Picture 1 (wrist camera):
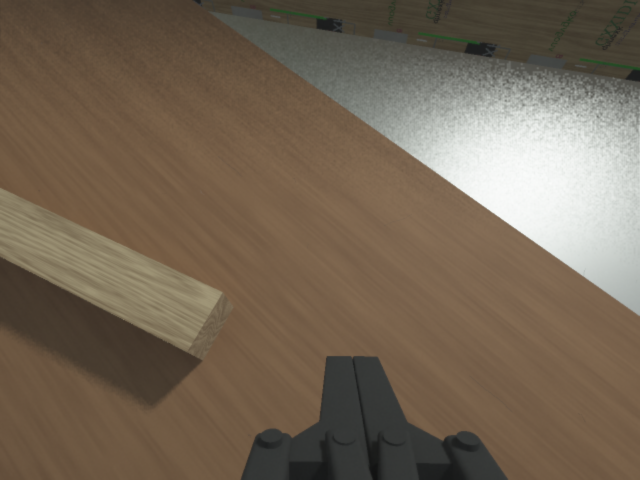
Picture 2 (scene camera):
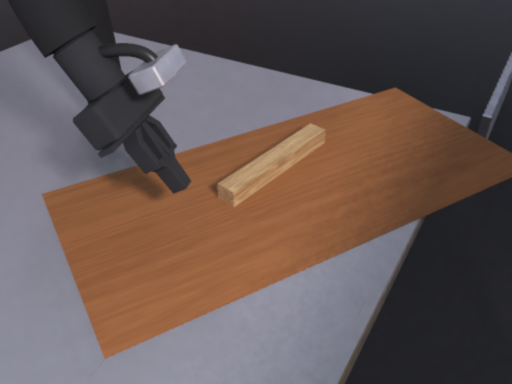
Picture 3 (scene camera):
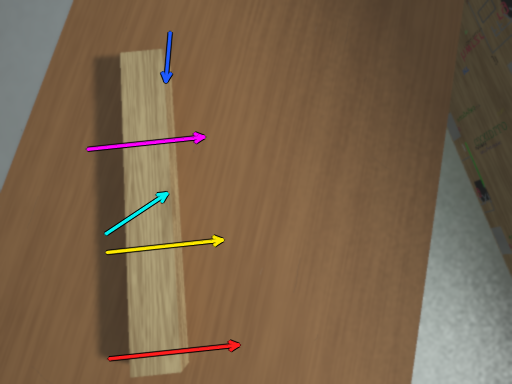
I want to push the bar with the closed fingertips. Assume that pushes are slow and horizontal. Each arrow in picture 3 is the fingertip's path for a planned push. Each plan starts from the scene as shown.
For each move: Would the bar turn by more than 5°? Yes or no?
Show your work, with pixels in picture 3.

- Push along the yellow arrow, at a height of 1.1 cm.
Center of mass: (153, 201)
Path: (107, 252) to (222, 240)
Looking along the push, its line passes 3.1 cm right of the center of mass.
Pushing on the right turns it counterclockwise.
Answer: Yes

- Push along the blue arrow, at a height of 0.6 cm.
Center of mass: (153, 201)
Path: (170, 32) to (165, 81)
The line of the push goes through the center of mass.
That leaves almost no lever to turn it.
Answer: No
